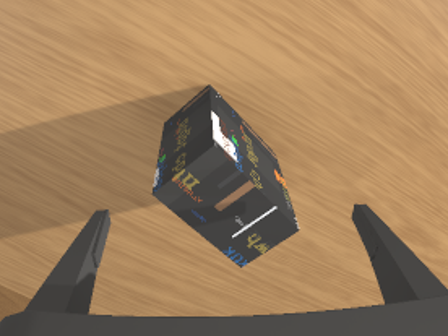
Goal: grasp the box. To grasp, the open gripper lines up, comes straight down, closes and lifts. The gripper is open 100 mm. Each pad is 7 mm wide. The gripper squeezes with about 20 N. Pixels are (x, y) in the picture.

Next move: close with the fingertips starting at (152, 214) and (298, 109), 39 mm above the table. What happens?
It's held firmly, and lifts cleanly.
